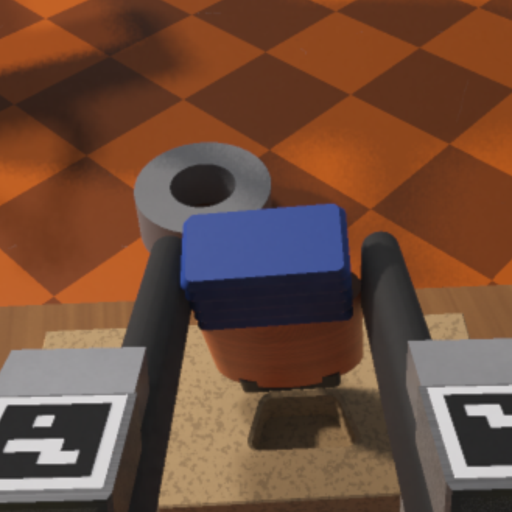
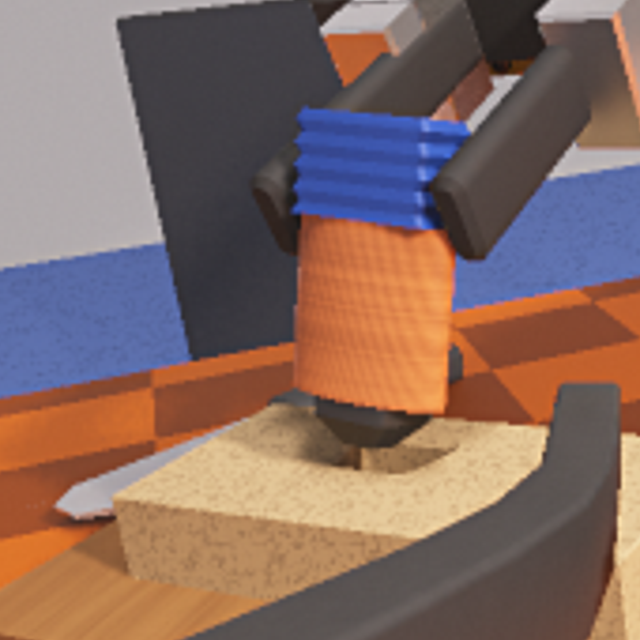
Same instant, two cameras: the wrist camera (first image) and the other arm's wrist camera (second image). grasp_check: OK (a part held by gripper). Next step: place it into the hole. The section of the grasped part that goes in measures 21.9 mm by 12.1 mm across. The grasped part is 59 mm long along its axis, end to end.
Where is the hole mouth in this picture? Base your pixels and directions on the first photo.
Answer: [302, 419]

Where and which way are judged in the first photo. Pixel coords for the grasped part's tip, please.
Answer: [292, 372]

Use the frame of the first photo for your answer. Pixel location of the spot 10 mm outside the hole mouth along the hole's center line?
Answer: [302, 393]

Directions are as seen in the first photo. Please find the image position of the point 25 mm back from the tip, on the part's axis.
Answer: [282, 326]

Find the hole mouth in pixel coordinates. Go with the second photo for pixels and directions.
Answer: [387, 454]

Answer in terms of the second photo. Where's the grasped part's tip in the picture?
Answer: [364, 444]

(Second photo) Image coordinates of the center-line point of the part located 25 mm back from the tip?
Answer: [372, 309]

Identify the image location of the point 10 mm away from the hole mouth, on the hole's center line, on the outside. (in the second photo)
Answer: [379, 405]

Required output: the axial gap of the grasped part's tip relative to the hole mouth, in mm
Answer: 6

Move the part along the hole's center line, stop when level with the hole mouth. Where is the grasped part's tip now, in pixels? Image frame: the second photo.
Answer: [369, 473]

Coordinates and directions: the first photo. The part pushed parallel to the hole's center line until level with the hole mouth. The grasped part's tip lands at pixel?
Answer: [292, 387]

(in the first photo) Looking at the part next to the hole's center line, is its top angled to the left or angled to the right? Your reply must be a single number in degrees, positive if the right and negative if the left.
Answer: -5

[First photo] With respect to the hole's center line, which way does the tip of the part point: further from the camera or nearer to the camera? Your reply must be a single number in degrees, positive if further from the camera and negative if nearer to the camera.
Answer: 14

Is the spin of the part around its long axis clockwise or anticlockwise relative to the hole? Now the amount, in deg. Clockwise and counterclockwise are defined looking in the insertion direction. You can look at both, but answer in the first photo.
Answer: 1° clockwise

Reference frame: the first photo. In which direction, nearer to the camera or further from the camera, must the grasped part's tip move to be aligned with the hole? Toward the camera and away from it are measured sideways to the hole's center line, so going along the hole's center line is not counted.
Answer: nearer

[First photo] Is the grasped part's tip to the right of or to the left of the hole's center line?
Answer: left

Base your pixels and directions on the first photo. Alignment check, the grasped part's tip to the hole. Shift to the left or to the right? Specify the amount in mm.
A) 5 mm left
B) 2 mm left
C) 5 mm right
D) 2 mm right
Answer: D

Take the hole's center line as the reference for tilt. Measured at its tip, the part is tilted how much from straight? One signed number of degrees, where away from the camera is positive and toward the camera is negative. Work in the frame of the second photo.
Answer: -7°

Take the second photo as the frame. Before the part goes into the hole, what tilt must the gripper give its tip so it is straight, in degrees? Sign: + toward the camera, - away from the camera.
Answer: -7°
